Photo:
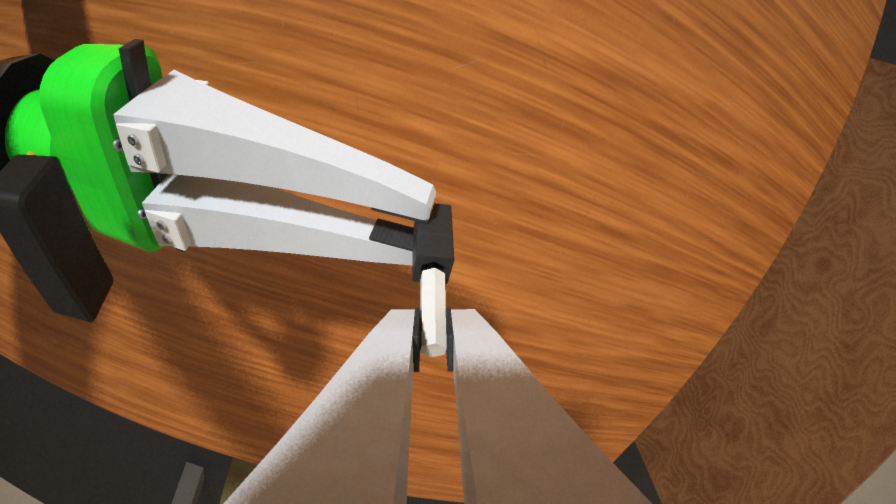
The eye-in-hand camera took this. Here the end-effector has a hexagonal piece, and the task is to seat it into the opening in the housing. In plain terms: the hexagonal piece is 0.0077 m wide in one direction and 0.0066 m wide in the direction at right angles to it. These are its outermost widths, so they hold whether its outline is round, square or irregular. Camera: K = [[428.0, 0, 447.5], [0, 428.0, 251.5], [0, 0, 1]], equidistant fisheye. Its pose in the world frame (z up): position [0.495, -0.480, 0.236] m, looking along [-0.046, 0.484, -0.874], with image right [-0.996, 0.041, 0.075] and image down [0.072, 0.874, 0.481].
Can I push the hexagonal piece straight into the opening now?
Yes. It's lined up and straight, so push it straight in.
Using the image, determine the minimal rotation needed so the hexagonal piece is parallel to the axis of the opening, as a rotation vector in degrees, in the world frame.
[0, 0, 0]
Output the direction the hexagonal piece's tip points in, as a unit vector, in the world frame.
[-0.06, -0.32, -0.95]
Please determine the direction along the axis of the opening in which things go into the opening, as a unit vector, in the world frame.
[-0.05, -0.32, -0.95]
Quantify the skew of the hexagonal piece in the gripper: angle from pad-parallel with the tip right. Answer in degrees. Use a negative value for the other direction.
0.0
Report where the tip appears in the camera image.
[432, 276]
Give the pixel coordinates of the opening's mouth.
[432, 270]
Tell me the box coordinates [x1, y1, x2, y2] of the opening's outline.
[420, 262, 445, 278]
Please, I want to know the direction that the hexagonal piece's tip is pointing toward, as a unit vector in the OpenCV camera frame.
[-0.03, -0.74, 0.67]
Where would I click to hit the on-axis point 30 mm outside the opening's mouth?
[433, 358]
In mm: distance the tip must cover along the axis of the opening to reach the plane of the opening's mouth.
2.2 mm
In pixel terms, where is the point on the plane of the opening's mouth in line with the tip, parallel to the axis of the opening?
[432, 270]
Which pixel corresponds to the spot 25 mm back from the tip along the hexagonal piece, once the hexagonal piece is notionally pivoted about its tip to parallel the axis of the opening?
[433, 349]
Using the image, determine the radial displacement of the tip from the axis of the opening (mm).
0.0 mm
